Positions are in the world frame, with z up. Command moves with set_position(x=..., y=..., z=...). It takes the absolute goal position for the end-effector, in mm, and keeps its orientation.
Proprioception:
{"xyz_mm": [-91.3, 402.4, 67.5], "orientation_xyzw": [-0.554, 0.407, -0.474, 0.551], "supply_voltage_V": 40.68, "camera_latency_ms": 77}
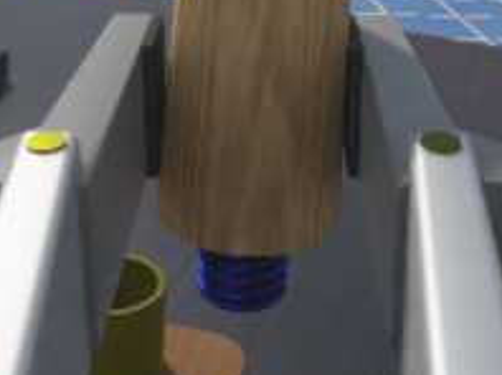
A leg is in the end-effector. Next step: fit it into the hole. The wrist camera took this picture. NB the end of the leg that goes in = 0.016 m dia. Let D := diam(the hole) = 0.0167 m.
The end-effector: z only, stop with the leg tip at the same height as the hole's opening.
set_position(x=-91.3, y=402.4, z=66.6)
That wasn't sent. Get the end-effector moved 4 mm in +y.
set_position(x=-91.3, y=406.4, z=67.5)
